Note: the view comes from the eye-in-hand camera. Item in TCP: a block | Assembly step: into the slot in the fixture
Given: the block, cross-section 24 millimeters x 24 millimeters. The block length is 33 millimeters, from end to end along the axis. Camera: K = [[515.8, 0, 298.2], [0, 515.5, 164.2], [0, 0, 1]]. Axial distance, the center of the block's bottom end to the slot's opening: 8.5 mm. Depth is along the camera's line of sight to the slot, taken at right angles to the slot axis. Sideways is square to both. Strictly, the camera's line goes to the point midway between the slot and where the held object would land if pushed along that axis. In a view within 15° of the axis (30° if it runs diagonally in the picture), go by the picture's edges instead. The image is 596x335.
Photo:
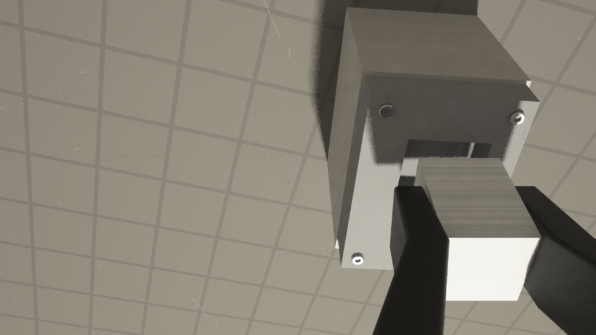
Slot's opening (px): [440, 175]
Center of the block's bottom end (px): [451, 189]
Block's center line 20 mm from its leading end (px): [468, 234]
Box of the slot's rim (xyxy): [393, 139, 492, 208]
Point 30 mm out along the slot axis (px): [465, 240]
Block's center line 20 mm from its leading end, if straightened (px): [469, 233]
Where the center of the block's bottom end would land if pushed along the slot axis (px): [445, 172]
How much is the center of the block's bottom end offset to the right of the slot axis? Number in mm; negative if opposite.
1.7
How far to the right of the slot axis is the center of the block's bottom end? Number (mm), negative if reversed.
1.7
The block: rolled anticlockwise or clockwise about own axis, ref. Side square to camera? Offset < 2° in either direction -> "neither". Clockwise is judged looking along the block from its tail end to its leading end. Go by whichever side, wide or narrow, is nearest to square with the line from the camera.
Clockwise
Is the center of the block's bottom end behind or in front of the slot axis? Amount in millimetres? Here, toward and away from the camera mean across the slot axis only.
0.3 mm in front
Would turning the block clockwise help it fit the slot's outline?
Yes.
